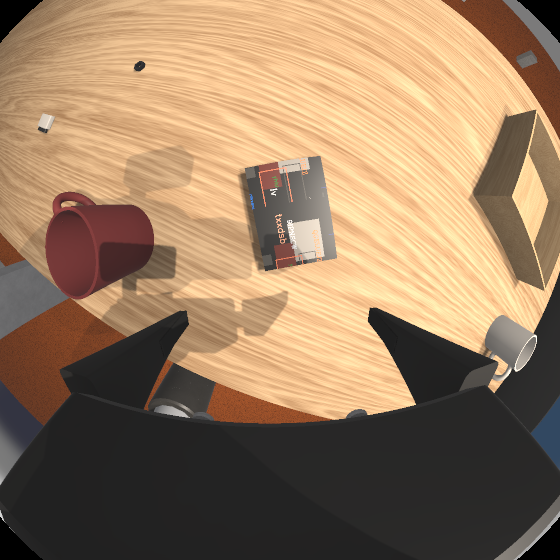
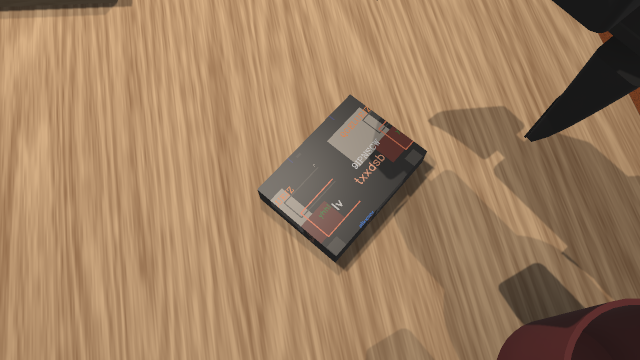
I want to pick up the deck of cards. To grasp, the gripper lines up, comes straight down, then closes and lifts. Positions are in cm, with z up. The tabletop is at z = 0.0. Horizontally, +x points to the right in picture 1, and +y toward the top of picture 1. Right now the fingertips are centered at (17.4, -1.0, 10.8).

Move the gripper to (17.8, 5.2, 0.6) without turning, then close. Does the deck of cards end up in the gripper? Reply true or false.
true
